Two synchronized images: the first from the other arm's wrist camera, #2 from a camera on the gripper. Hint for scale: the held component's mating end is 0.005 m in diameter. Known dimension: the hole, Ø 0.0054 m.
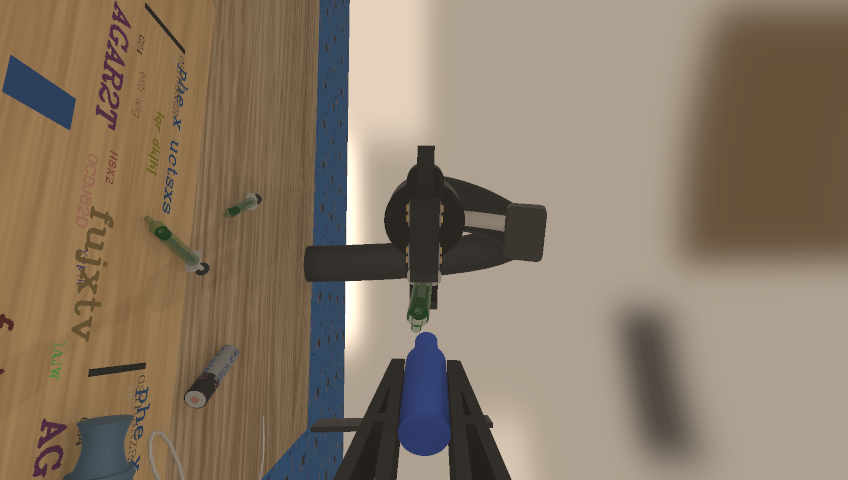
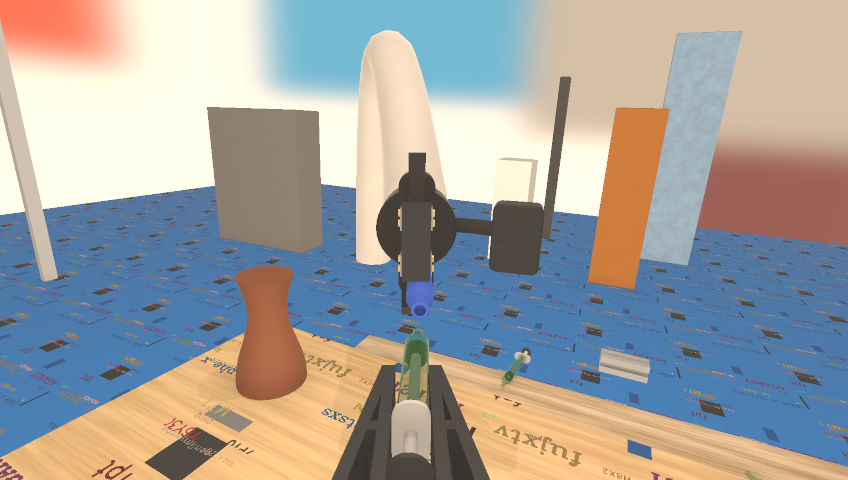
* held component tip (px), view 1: [416, 328]
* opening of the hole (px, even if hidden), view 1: [426, 341]
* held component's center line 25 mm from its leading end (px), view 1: [419, 304]
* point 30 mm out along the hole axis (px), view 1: [427, 307]
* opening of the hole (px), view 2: [419, 310]
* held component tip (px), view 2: [417, 331]
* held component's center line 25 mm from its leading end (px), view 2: [415, 359]
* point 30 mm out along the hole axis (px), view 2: [420, 342]
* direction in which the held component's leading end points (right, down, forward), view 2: [0.01, -0.20, 0.98]
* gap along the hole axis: 12.0 mm
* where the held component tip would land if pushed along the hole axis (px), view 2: [417, 319]
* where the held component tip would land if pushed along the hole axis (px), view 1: [414, 343]
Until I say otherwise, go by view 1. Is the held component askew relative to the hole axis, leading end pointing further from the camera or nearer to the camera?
nearer
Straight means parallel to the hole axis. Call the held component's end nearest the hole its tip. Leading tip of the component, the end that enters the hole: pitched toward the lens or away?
Toward the lens
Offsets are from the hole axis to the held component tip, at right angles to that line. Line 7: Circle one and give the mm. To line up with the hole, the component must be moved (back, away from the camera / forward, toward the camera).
Forward, toward the camera, 1.1 mm
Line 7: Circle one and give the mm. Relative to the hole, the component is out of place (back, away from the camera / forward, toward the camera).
Back, away from the camera, 1.1 mm
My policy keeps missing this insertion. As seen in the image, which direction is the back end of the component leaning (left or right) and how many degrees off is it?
Right, 2 degrees
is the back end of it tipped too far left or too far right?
right
